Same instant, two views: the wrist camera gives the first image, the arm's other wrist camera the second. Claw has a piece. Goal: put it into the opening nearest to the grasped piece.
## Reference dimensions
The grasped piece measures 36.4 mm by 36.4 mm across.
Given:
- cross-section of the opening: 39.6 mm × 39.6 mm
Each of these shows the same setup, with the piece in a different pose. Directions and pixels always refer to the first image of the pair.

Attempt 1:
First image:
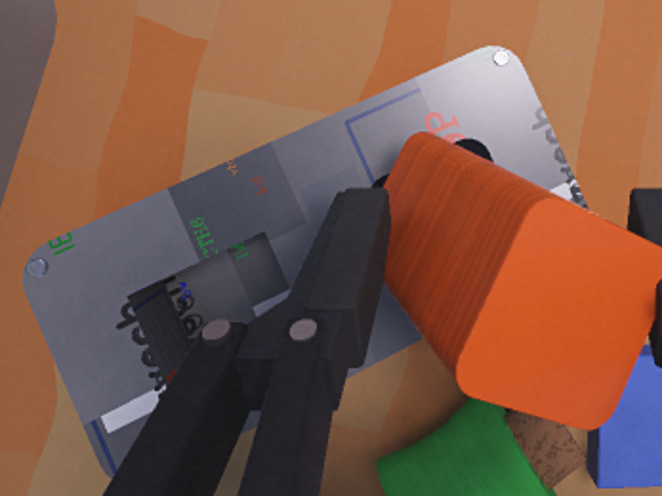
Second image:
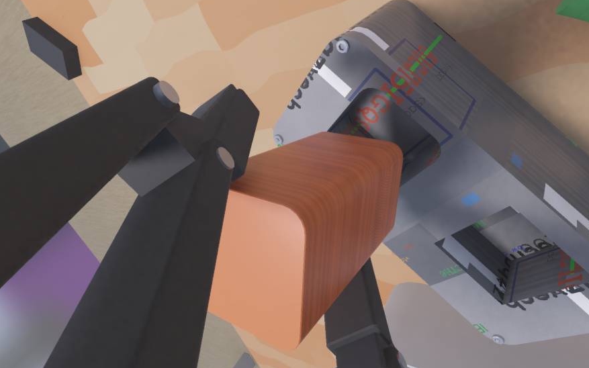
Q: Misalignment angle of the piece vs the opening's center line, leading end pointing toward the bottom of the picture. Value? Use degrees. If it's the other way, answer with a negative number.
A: -10

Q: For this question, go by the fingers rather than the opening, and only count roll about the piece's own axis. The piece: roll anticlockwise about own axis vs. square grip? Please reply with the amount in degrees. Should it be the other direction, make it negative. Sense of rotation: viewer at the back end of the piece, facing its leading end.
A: -29

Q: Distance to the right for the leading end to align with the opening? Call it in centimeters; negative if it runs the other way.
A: +0.37

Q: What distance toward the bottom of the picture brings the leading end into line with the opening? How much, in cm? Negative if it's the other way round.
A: +0.41
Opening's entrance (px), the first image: (447, 217)

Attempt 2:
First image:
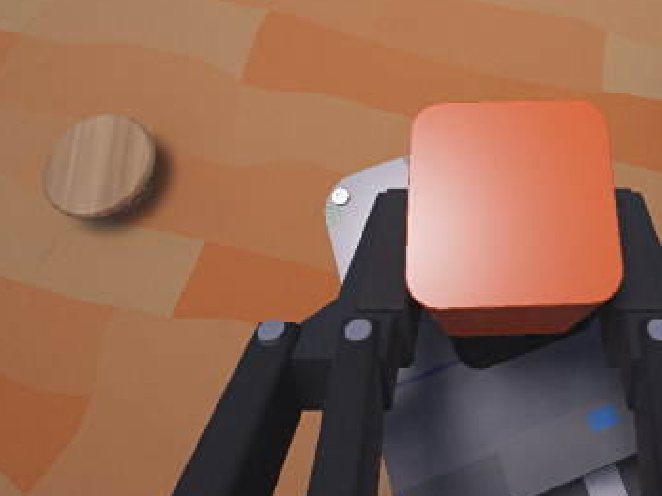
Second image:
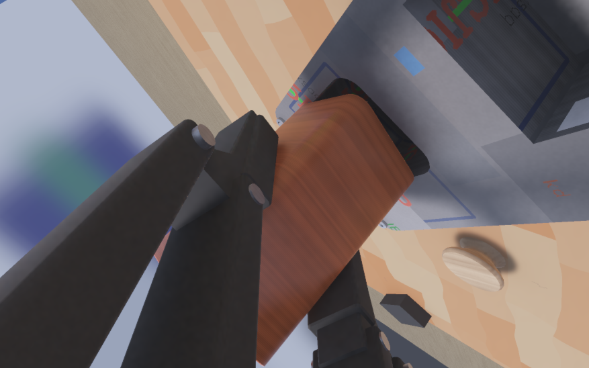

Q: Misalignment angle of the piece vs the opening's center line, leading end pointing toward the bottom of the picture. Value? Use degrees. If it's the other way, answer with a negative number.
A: 0

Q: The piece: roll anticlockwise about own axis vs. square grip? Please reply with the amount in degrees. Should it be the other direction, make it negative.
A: +2

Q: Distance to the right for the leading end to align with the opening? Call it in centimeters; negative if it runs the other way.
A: +0.08

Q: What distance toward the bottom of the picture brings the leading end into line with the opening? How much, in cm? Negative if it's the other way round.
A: +0.30
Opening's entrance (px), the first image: (509, 273)

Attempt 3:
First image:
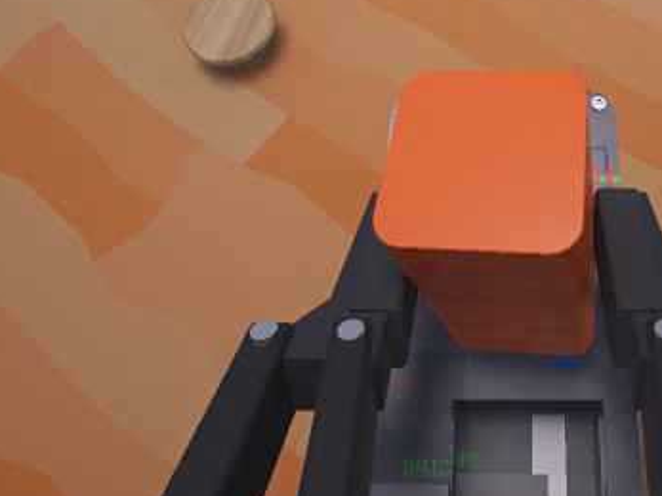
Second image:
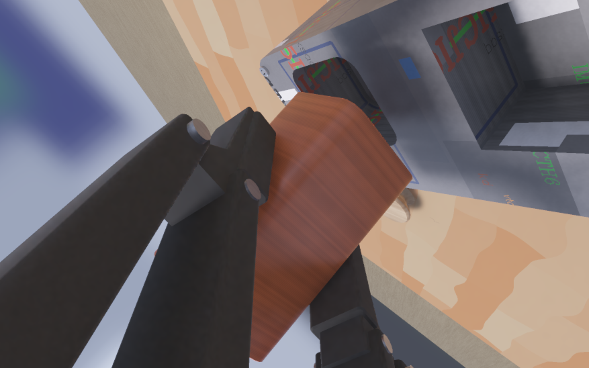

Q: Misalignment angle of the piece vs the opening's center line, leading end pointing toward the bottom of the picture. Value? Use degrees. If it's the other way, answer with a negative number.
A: +10

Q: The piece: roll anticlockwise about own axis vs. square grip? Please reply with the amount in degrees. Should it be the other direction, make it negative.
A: -5

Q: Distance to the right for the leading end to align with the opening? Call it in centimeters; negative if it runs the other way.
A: +0.07

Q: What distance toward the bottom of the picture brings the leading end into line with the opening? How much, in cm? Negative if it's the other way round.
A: -2.11
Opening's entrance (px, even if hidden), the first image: (526, 214)

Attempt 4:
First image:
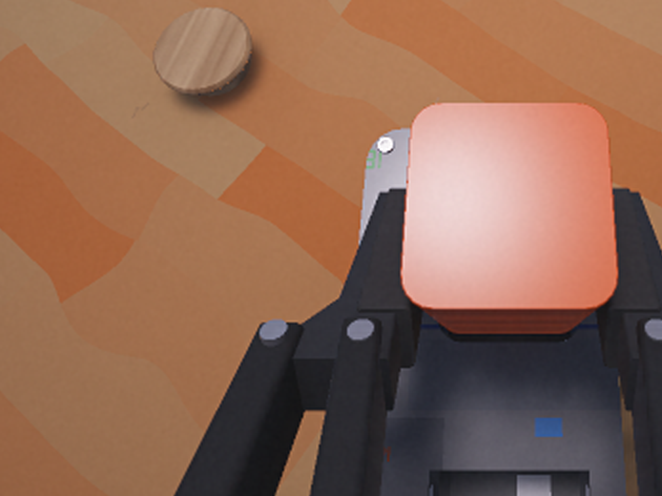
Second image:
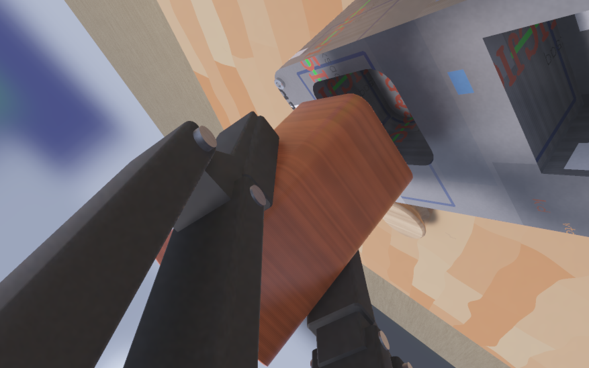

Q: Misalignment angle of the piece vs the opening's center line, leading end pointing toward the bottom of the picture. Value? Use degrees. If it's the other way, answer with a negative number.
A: 0

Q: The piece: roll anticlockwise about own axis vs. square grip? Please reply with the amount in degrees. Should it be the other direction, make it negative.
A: 0

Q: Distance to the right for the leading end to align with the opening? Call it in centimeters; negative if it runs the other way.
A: 0.00

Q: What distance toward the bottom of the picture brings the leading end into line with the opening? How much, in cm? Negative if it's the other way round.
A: 0.00
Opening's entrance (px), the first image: (509, 266)

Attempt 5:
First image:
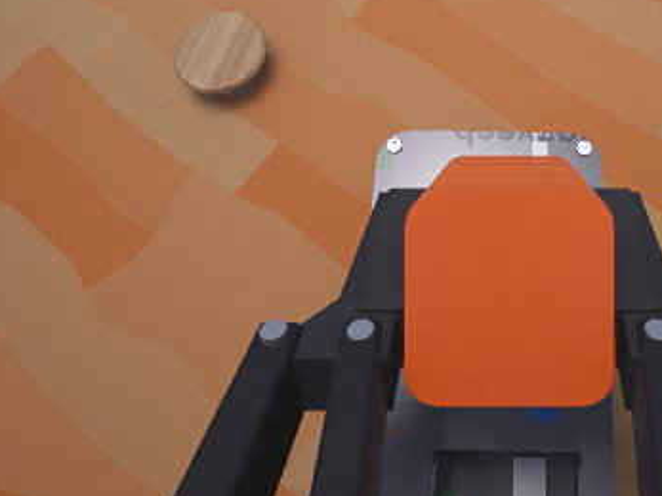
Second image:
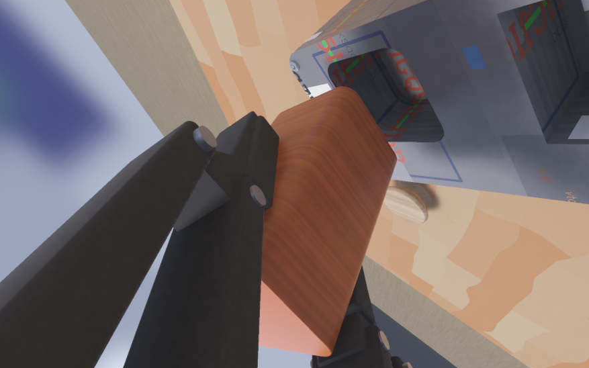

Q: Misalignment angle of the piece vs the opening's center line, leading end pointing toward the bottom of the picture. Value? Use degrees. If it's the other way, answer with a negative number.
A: -23

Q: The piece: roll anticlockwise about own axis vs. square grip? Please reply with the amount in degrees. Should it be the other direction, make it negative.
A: 0

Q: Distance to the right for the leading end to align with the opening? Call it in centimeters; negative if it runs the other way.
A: +0.01

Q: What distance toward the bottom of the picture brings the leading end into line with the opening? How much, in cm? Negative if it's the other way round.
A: +0.76
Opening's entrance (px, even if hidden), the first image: (509, 261)
